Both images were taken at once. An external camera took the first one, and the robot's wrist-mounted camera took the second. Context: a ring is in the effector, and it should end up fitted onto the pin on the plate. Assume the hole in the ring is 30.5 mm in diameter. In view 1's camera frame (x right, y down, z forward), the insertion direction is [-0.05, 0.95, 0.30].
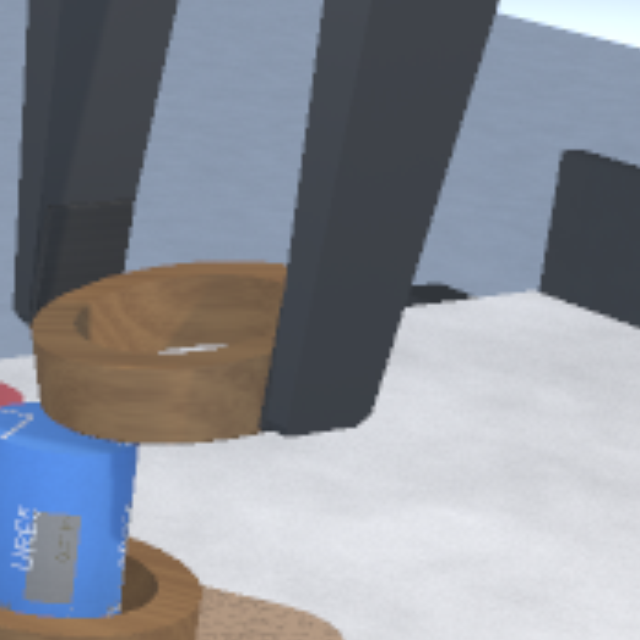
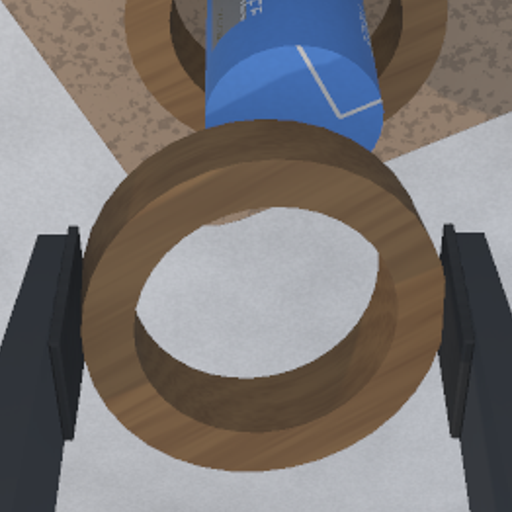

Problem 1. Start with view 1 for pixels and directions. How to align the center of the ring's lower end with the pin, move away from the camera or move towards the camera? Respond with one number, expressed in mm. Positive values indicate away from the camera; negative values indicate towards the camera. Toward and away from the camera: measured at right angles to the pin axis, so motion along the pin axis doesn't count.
-11

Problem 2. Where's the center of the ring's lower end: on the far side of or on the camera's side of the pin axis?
Far side

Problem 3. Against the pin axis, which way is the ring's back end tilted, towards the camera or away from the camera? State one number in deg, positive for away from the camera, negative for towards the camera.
-4

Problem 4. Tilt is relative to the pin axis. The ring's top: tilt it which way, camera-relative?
Away from the camera.

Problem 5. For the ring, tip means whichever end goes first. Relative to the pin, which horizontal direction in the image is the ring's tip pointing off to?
Right

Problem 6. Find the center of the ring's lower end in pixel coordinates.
(195, 385)

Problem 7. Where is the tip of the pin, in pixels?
(61, 428)

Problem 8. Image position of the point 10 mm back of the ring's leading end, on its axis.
(188, 317)

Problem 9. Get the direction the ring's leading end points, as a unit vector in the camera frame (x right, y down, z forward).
[0.16, 0.93, 0.32]

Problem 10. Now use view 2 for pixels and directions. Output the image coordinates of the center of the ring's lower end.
(255, 274)

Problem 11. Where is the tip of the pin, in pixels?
(294, 120)

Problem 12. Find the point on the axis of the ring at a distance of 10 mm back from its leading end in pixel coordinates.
(266, 321)

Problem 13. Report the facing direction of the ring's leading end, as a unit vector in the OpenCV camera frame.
[-0.14, -0.39, 0.91]

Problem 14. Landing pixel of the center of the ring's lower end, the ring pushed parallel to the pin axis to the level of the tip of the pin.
(255, 248)

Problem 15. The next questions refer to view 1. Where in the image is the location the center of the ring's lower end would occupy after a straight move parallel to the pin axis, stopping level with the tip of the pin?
(191, 417)
